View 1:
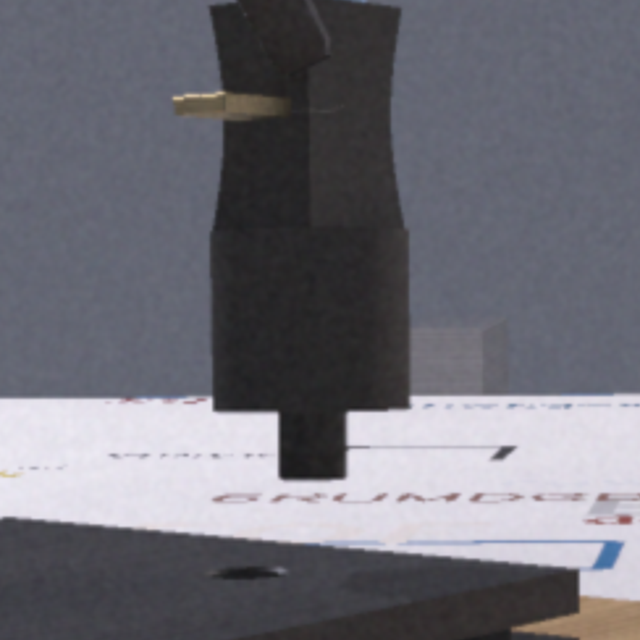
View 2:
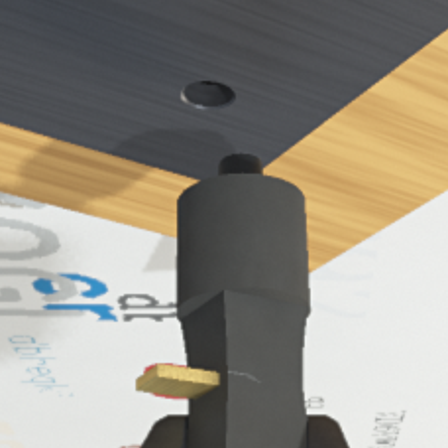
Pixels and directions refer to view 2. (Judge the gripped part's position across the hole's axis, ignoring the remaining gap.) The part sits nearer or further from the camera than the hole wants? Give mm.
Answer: Further, 4 mm.
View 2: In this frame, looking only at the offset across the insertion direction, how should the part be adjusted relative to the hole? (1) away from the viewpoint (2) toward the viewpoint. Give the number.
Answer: 2
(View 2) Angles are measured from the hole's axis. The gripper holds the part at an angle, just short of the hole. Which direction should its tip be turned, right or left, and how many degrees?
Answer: Right, 3 degrees
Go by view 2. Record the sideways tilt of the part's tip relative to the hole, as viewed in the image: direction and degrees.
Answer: Left, 3°
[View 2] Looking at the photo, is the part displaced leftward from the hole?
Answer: No
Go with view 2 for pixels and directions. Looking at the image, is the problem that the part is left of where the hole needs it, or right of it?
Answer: It's right of it.
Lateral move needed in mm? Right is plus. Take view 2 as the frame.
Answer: -4 mm
